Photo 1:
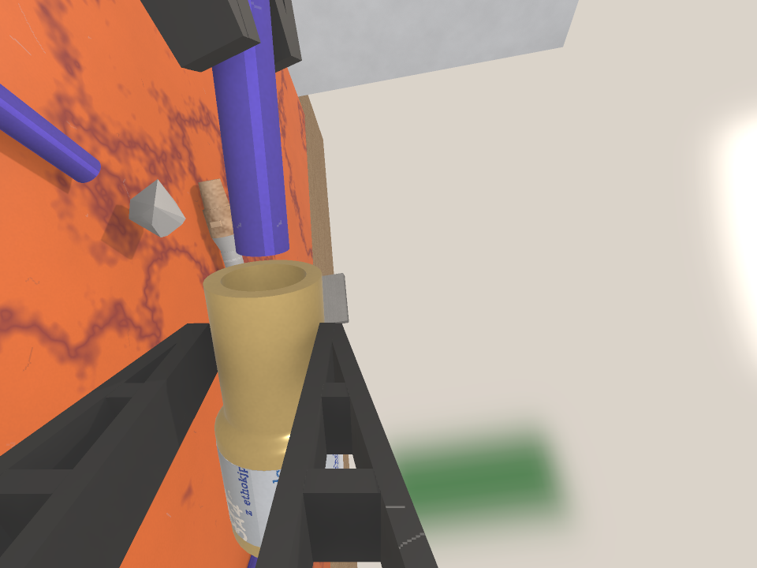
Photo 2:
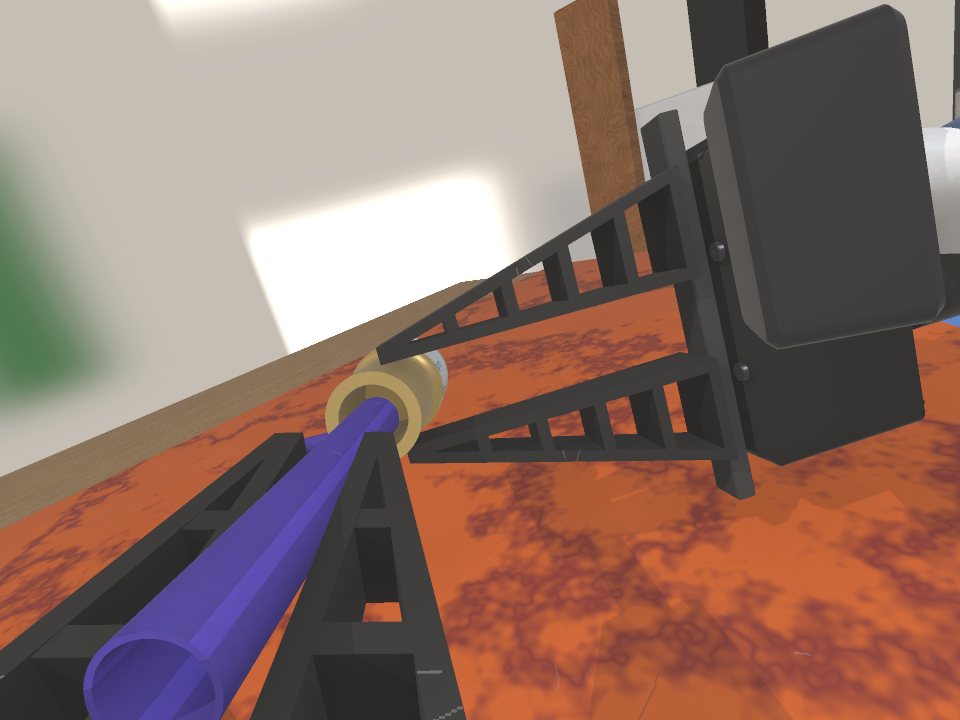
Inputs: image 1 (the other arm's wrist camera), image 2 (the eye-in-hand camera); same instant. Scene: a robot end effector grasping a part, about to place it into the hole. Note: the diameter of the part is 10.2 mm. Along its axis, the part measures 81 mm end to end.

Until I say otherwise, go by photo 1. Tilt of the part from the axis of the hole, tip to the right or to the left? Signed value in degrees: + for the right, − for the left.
0

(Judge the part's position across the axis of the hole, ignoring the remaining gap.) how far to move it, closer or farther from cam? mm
farther, 3 mm

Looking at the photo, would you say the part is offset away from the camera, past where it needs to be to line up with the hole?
No
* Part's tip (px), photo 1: [263, 249]
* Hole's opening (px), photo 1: [264, 276]
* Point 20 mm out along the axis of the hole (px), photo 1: [253, 178]
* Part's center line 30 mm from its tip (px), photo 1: [245, 79]
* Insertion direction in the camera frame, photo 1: [0.00, 0.94, 0.35]
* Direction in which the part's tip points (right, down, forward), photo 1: [0.00, 0.94, 0.35]
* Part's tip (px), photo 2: [377, 418]
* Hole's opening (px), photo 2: [373, 419]
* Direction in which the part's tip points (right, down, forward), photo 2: [0.00, -0.13, 0.99]
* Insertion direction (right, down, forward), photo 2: [0.00, -0.14, 0.99]
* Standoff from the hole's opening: 7 mm
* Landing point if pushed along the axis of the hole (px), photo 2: [382, 411]
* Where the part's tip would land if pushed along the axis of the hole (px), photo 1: [266, 280]

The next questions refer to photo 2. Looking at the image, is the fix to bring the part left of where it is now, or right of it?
The fix is to bring it left.

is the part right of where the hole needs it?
yes
